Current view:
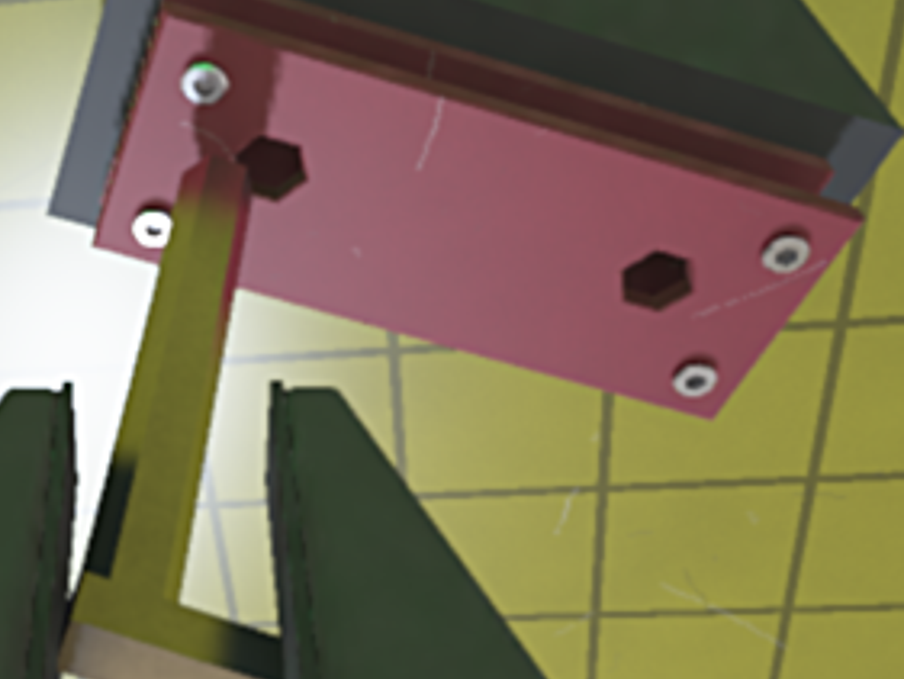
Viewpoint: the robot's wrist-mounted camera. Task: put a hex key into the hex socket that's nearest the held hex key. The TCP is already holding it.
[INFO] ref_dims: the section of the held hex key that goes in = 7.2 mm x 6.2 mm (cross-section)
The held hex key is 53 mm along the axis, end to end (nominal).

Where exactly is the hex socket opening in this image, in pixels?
(269, 169)
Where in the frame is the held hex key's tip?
(218, 181)
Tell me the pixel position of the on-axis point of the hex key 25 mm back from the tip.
(177, 367)
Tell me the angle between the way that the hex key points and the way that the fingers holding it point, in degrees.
12
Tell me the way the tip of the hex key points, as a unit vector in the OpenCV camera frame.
[0.16, -0.62, 0.77]
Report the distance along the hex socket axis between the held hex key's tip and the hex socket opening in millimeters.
3.1 mm
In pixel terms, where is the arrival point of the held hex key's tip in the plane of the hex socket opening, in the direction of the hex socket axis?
(219, 164)
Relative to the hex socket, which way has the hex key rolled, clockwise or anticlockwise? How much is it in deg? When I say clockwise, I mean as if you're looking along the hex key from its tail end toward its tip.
2 deg clockwise
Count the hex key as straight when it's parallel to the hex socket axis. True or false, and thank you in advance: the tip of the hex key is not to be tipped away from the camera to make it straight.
False
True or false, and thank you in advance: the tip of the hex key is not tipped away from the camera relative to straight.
True
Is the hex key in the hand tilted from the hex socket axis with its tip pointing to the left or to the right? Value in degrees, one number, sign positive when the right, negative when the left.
5
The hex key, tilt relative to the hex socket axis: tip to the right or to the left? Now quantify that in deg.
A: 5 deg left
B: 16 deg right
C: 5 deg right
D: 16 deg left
C
